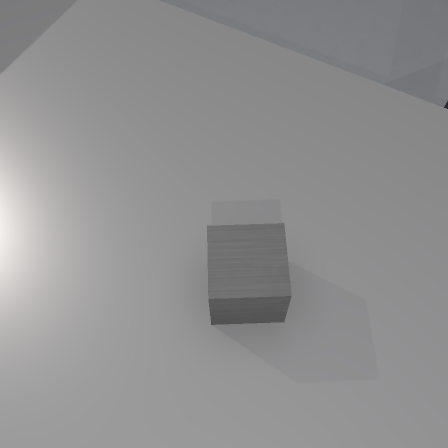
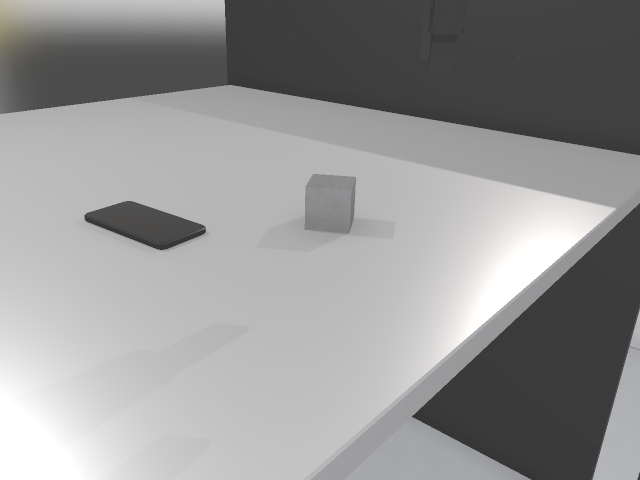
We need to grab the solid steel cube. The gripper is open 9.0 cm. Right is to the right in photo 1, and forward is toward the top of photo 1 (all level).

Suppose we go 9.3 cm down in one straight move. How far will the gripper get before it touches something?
All the way
